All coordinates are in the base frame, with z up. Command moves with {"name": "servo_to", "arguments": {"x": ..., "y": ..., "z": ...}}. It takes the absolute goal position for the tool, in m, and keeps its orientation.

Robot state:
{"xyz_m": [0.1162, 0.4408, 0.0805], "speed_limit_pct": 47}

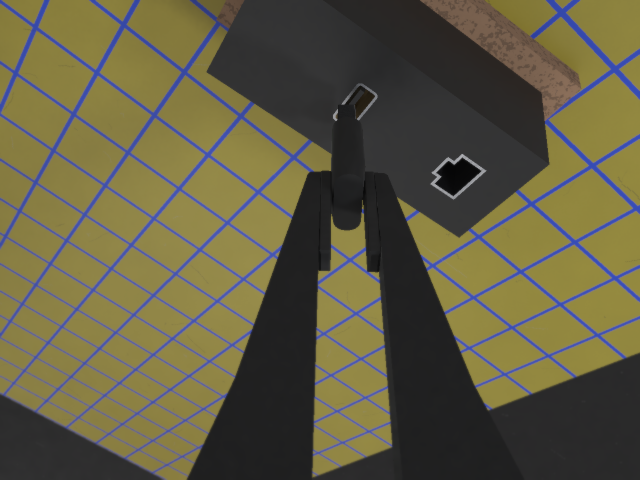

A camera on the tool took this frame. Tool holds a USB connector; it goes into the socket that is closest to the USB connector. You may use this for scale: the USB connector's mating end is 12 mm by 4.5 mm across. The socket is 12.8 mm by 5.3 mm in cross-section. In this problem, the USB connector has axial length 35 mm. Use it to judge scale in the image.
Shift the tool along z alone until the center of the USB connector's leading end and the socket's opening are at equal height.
{"name": "servo_to", "arguments": {"x": 0.1162, "y": 0.4408, "z": 0.0743}}
